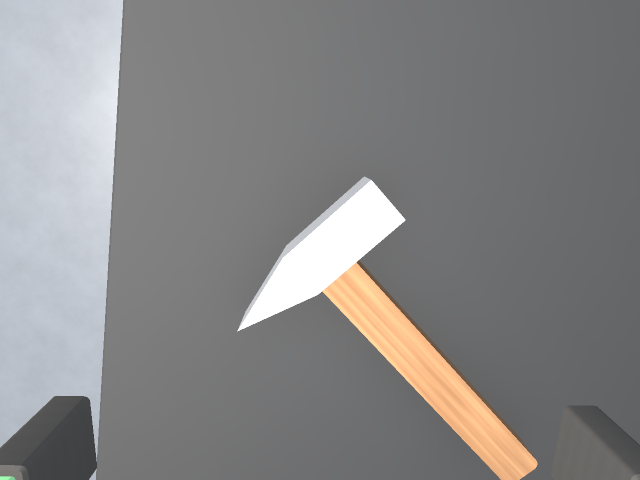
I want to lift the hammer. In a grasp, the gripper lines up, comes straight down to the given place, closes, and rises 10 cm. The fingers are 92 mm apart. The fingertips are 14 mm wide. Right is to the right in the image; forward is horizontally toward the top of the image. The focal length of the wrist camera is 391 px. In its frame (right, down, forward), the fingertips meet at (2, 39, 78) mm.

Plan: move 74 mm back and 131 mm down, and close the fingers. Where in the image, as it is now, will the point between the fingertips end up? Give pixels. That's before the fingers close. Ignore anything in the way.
(318, 385)

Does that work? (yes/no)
no

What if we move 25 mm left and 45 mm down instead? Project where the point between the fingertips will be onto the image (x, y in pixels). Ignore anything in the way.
(243, 334)

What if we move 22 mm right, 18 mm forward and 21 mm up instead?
(497, 428)

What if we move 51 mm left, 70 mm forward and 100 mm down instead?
(193, 115)

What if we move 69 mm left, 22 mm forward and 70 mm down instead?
(128, 246)

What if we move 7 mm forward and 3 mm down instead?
(328, 396)

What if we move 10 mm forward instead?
(328, 392)

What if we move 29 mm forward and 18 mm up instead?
(335, 346)
